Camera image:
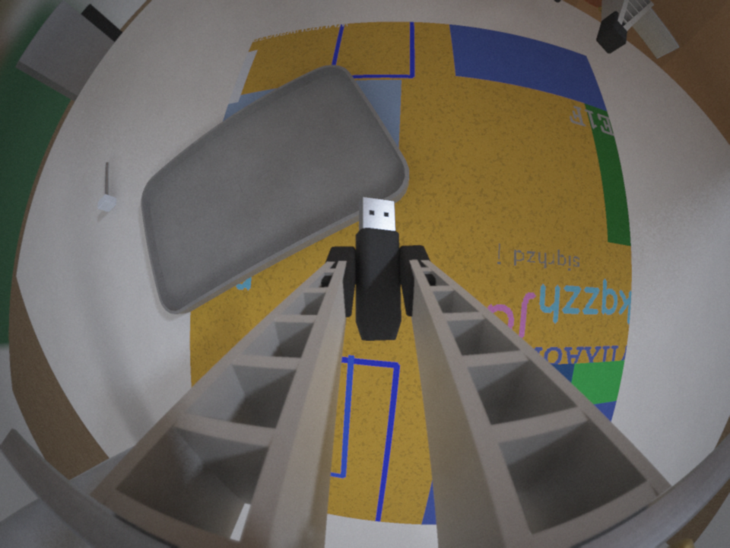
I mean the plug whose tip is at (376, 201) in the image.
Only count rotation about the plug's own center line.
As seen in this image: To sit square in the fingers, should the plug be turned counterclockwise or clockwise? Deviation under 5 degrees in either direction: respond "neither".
counterclockwise
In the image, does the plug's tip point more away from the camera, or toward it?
away
